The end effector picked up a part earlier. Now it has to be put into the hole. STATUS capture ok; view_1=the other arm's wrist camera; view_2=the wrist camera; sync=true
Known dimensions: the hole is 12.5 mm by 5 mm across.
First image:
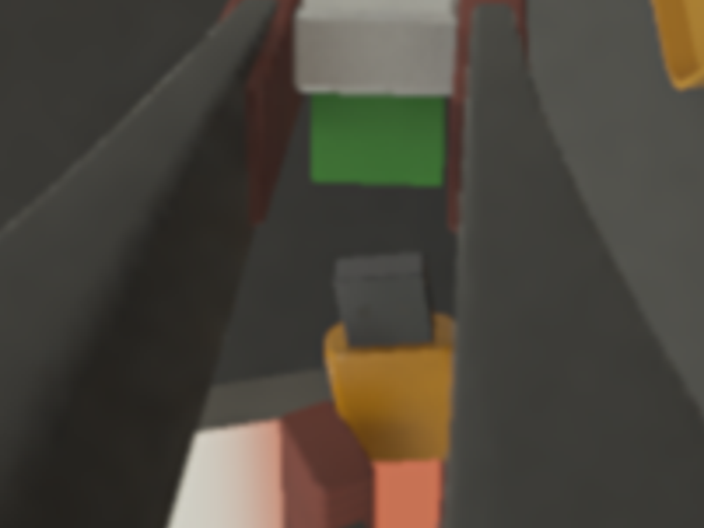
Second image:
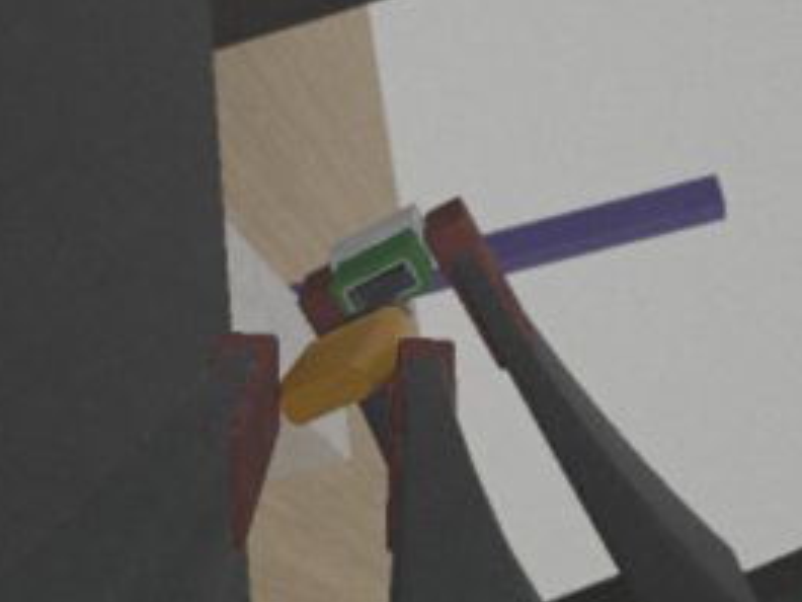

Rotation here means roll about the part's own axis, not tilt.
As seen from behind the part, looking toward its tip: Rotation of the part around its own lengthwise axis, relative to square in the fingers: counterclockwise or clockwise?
counterclockwise

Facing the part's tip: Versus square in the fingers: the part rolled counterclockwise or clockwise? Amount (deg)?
30 degrees clockwise

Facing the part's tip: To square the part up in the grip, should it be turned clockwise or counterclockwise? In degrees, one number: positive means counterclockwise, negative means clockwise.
+30

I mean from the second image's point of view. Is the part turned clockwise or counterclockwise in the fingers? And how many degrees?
30 degrees counterclockwise
